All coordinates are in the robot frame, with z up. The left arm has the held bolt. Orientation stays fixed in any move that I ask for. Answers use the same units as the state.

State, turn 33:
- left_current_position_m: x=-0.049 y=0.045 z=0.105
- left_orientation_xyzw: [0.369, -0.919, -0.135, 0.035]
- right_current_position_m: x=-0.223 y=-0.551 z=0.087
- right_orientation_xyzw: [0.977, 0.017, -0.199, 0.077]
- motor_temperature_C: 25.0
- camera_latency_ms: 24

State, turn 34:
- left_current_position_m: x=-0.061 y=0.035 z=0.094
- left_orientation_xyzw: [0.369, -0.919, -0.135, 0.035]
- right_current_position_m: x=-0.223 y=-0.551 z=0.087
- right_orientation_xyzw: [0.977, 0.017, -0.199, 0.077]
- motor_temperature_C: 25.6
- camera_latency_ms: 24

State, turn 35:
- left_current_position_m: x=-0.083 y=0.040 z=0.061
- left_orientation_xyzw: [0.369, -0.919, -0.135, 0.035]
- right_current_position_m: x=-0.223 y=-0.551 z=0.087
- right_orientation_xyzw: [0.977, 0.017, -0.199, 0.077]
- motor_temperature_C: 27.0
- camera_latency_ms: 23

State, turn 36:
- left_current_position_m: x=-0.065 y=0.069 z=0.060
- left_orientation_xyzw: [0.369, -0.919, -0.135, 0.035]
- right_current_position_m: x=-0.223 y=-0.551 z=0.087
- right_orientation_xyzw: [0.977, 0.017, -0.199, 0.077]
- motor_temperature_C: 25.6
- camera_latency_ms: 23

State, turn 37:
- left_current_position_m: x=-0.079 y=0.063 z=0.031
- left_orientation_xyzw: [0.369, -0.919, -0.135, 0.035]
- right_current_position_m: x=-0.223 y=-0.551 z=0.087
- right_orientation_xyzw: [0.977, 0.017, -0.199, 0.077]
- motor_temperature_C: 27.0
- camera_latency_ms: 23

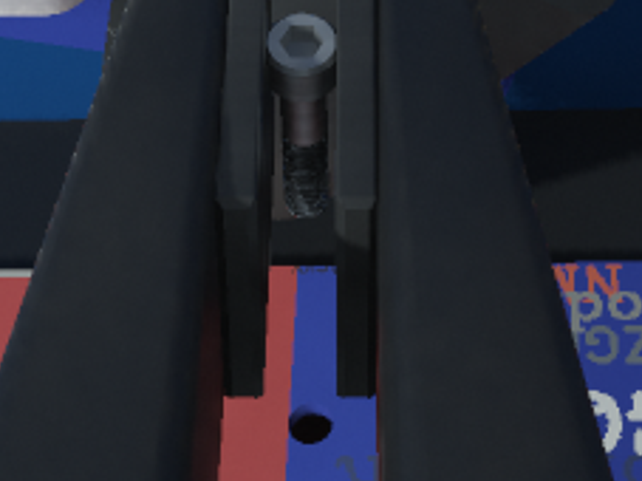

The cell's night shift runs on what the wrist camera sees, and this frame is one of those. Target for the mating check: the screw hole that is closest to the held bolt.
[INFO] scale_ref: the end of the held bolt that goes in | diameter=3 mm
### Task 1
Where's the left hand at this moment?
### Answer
x=-0.079 y=0.063 z=0.031

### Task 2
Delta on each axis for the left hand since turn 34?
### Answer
x=-0.018 y=0.028 z=-0.063

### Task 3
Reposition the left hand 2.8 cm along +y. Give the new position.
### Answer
x=-0.079 y=0.091 z=0.031

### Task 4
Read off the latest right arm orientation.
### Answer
[0.977, 0.017, -0.199, 0.077]
